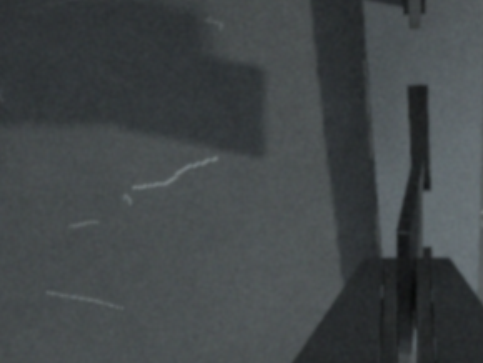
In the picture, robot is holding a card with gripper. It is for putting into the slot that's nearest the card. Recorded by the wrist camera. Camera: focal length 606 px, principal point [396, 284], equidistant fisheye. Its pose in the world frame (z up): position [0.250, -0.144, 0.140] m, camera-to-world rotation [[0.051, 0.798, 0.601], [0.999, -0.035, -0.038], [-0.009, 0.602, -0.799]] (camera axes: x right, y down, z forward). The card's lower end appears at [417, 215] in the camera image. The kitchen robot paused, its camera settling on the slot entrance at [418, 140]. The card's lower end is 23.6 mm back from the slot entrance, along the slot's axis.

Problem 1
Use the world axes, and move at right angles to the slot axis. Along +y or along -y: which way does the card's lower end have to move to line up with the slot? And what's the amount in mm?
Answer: 1 mm +y
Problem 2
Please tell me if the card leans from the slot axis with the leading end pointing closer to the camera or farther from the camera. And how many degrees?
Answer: 6.1° farther
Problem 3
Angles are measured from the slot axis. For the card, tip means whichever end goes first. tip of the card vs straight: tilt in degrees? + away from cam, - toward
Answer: +6.1°
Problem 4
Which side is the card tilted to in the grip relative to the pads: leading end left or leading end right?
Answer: Right
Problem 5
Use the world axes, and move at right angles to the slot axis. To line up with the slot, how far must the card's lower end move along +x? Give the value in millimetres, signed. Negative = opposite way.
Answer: -6
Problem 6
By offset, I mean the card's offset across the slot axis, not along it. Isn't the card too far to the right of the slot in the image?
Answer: No
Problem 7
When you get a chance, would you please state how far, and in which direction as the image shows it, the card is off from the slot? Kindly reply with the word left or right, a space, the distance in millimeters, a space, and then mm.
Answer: left 1 mm
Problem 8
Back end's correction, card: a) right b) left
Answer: a
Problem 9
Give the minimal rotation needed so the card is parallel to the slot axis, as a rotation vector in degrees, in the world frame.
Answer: [-5, 6, 0]
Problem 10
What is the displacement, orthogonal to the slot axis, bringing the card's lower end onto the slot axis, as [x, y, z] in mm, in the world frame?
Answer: [-5.9, 0.9, 0.0]
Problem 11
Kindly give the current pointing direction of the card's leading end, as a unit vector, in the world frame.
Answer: [0.11, 0.08, -0.99]
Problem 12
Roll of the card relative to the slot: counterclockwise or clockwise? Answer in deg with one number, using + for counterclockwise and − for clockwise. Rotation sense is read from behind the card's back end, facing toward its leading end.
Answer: -2.0
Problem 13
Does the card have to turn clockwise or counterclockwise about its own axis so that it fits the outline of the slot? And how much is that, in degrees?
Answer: 2.0° counterclockwise
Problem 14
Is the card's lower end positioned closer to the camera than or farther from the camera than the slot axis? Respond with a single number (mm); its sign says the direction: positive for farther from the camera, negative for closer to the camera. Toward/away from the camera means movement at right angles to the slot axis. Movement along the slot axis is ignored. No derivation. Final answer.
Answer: 6
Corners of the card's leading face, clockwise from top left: [412, 157], [423, 158], [422, 268], [412, 268]
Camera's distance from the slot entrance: 13.8 cm
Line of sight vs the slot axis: 23.4°
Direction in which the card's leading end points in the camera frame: [0.10, -0.52, 0.85]
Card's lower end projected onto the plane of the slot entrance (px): [415, 163]
